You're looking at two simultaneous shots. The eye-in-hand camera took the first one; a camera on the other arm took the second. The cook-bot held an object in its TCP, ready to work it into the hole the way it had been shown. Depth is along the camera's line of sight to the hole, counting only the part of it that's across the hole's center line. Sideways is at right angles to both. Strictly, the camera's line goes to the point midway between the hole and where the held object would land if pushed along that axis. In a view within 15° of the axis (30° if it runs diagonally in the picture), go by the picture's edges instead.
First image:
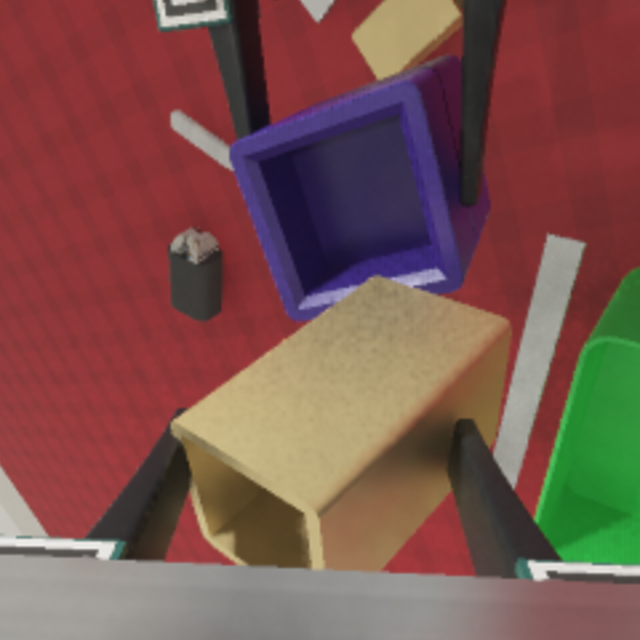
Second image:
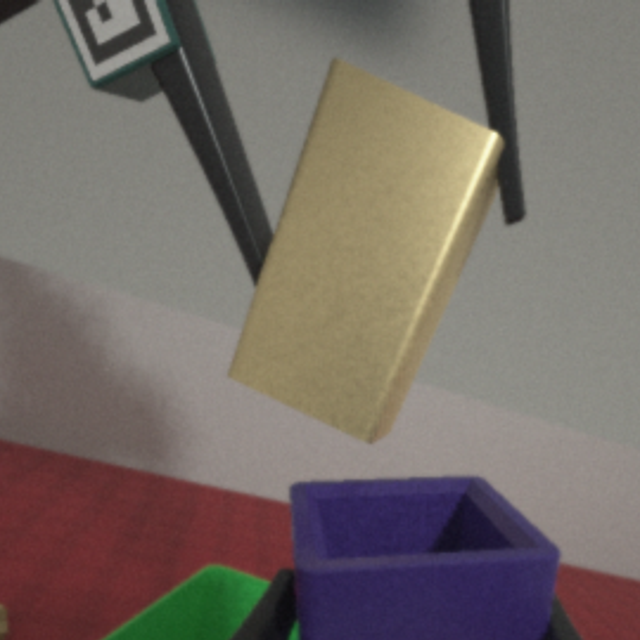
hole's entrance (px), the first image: (344, 217)
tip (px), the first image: (432, 360)
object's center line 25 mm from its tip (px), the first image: (355, 431)
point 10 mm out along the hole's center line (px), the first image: (329, 232)
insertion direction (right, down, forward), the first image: [0.34, -0.51, 0.79]
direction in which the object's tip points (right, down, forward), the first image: [0.66, -0.53, 0.53]
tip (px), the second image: (317, 407)
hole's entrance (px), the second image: (408, 512)
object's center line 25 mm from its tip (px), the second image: (364, 285)
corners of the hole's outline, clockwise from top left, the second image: (315, 488), (465, 482), (523, 542), (329, 553)
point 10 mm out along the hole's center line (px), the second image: (410, 457)
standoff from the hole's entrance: 13.2 mm
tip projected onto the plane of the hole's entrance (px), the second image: (319, 468)
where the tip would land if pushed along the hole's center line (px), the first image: (443, 331)
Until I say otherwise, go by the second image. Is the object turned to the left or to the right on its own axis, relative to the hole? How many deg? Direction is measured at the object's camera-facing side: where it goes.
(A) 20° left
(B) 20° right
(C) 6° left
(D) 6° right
A
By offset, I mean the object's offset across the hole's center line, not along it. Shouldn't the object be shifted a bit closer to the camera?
Yes
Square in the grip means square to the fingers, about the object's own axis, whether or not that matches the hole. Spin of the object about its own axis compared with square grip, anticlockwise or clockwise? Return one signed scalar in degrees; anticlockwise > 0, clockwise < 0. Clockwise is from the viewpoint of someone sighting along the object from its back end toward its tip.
6
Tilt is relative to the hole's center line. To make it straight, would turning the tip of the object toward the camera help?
No
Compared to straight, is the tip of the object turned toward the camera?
Yes
